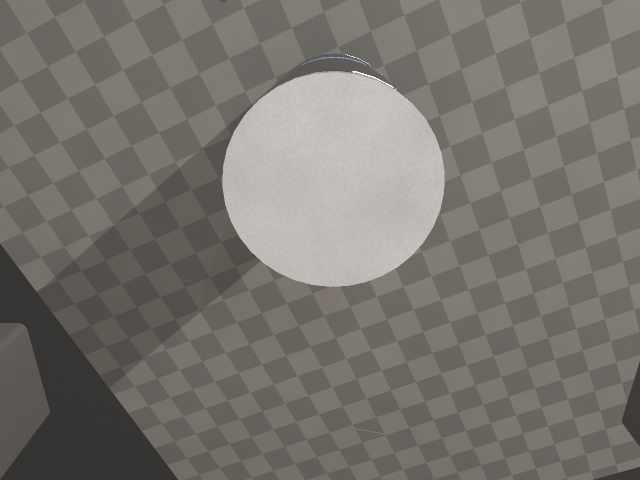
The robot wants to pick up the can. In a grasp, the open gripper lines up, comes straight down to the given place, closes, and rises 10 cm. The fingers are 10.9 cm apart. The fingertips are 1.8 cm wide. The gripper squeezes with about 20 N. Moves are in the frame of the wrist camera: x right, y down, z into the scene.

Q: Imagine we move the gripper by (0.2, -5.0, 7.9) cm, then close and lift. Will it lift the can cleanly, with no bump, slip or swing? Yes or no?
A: Yes

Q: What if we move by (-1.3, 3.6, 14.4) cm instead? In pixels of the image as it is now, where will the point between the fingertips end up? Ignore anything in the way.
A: (296, 368)

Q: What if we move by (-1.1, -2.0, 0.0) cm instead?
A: (271, 263)

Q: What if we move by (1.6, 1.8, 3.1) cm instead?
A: (395, 411)

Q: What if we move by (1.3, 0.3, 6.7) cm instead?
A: (368, 327)

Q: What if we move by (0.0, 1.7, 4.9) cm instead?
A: (327, 388)
